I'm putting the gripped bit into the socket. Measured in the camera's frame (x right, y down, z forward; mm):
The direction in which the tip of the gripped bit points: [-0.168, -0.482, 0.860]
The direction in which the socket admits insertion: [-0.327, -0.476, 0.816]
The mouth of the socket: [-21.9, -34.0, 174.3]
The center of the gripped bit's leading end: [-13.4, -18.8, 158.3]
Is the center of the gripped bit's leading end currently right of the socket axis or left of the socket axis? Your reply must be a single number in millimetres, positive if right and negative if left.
+1.1
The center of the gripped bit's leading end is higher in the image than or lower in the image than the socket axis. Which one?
Lower
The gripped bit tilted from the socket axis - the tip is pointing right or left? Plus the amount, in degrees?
Right, 9 degrees
